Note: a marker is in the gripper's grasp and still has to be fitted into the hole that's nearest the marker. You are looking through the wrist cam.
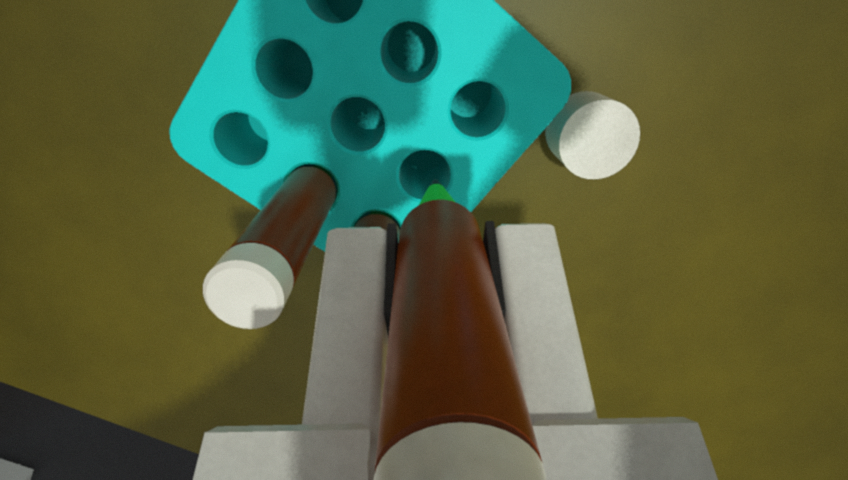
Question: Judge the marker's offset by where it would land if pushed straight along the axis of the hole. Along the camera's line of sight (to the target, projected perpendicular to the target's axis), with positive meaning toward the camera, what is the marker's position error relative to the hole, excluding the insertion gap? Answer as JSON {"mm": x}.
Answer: {"mm": 6}

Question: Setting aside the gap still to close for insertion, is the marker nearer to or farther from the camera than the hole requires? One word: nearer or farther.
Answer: nearer

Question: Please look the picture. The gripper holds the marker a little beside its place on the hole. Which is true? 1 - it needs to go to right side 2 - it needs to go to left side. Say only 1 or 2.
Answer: 2
